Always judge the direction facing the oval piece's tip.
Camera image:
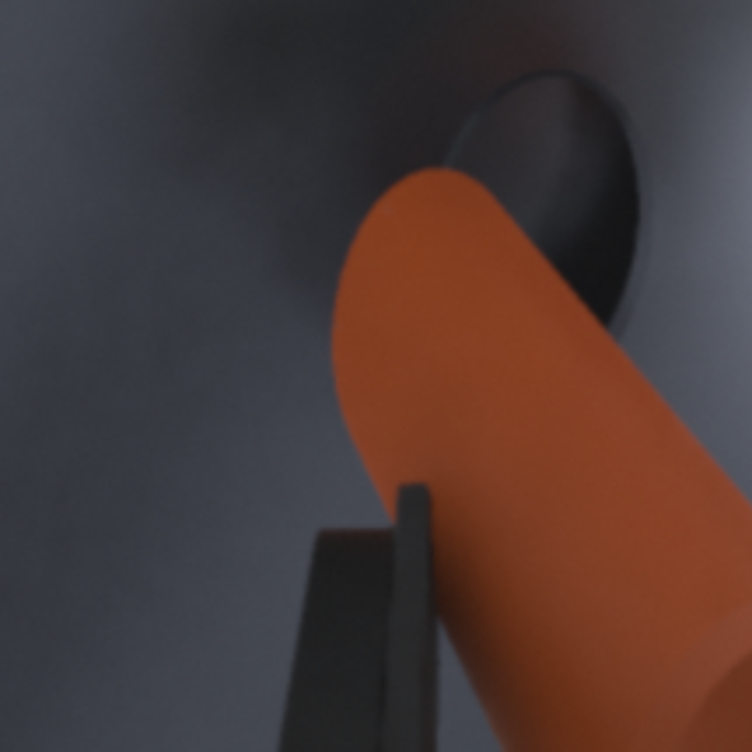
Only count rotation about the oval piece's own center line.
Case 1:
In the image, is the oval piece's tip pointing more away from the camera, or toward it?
away

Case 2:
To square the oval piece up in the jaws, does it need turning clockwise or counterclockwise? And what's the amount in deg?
0°
